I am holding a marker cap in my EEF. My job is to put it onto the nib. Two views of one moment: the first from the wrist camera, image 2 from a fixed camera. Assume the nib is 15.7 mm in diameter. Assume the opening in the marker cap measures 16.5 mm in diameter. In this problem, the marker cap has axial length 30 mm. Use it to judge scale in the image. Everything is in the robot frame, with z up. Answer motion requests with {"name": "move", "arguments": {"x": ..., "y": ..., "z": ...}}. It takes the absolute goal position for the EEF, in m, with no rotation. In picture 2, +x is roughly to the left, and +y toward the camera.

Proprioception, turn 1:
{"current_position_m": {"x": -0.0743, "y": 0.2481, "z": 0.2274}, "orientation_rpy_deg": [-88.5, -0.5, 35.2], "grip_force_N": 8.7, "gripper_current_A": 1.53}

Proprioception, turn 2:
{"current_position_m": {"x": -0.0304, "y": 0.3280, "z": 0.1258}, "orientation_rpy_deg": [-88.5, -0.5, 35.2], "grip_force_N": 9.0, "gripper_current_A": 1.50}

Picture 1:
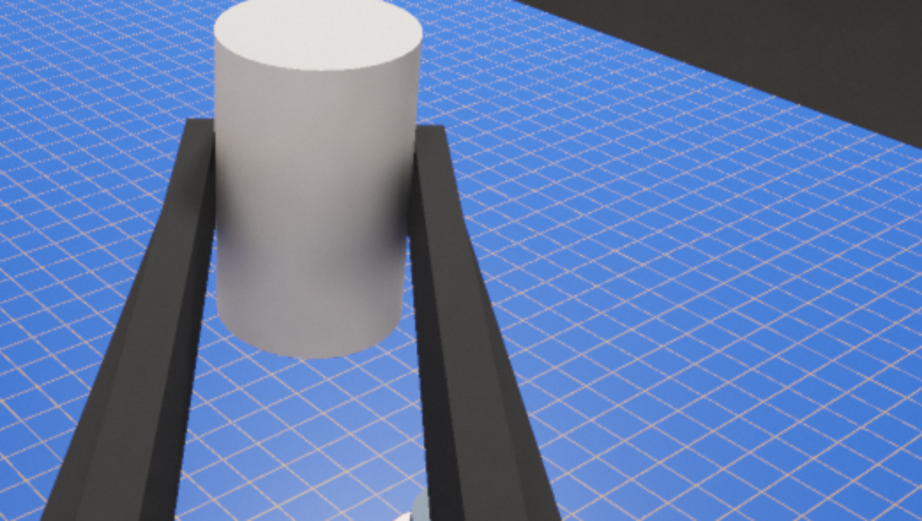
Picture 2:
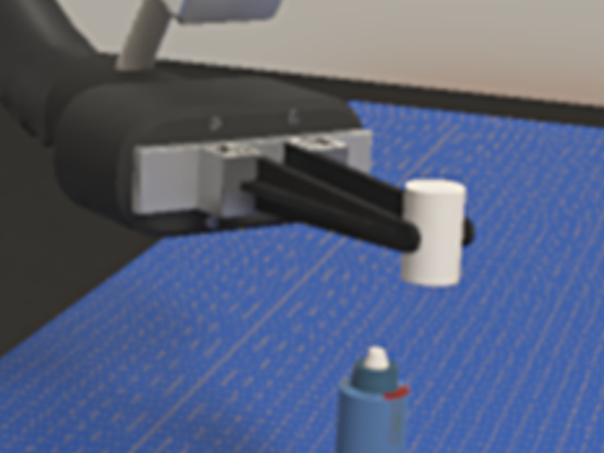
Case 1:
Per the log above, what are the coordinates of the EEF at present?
{"x": -0.0304, "y": 0.3280, "z": 0.1258}

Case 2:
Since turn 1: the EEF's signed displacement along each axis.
{"x": 0.0439, "y": 0.0799, "z": -0.1016}
